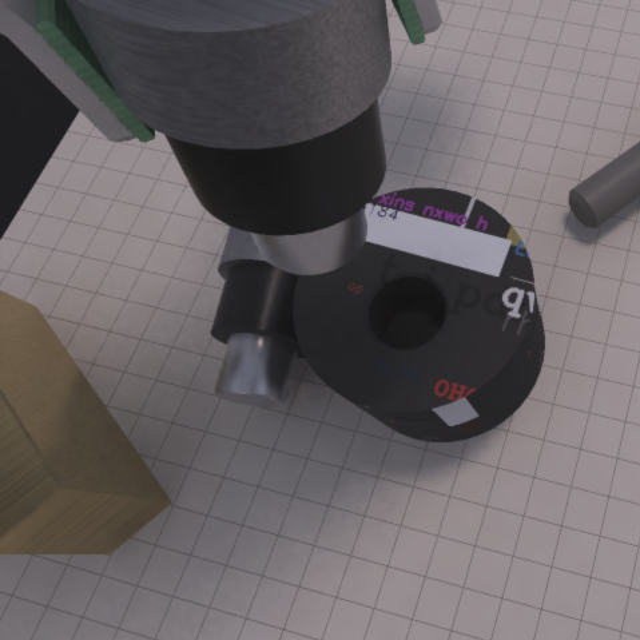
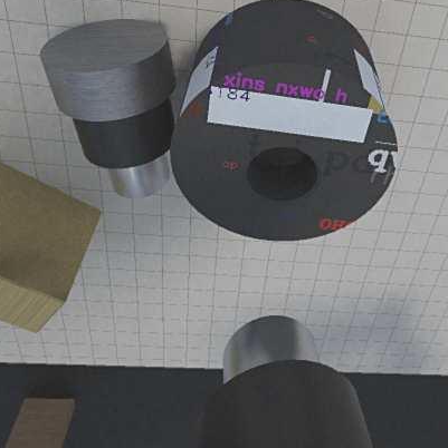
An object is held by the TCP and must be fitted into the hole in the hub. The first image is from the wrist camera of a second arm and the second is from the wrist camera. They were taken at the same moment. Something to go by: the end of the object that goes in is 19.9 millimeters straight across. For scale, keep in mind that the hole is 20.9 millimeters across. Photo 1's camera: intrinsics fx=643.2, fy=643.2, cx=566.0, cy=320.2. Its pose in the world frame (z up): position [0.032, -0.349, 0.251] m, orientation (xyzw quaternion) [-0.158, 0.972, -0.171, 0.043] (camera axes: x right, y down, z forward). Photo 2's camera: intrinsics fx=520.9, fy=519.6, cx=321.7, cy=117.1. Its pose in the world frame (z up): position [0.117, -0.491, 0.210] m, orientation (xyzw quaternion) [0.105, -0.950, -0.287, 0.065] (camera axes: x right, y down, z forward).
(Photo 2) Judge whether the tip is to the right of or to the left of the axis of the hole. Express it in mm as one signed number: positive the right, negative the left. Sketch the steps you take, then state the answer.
Tip at (269, 350), hole at (282, 177)
Gap along the axis ≈ 51.8 mm
Pushed straight in, it lands at (273, 190)
Its miss has a component of 9.2 px to the left
Scale that way ≈ 3.38 px/mm
Offset = 9.2 / 3.38 = 2.7 mm
Answer: -2.7
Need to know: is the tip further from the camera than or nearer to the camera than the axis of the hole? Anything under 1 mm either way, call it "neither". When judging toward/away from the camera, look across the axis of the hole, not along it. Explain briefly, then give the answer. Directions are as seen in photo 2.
Photo 2: tip at (269, 350), hole at (282, 177)
Photo 1: tip at (313, 234), hole at (406, 310)
Let g be the gap along the axis, d the offset away from photo 2's camera, and s the offset to the right in photo 2
s ≈ -2.7 mm
In photo 2 it looks 37.4 mm out along the axis: 0.65 g + 0.76 d + 0.01 s = 37.4
In photo 1 it looks 21.4 mm out along the axis: 0.44 g - 0.63 d - 0.64 s = 21.4
Solving: g = 51.8 mm, d = 4.9 mm
Answer: Further
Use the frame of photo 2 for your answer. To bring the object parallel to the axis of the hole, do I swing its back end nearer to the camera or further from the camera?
Further
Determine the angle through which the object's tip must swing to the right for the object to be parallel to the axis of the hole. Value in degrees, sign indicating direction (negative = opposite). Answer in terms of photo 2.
7
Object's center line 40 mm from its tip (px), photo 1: (254, 44)
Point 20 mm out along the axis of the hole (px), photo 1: (383, 280)
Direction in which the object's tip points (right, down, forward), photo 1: [-0.13, 0.53, 0.84]
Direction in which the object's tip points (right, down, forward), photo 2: [-0.20, -0.35, 0.92]
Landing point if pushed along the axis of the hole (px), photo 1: (391, 327)
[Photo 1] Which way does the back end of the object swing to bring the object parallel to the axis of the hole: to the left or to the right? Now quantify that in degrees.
Left, 9°
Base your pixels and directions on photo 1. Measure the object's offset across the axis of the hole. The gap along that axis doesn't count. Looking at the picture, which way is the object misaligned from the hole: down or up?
Down
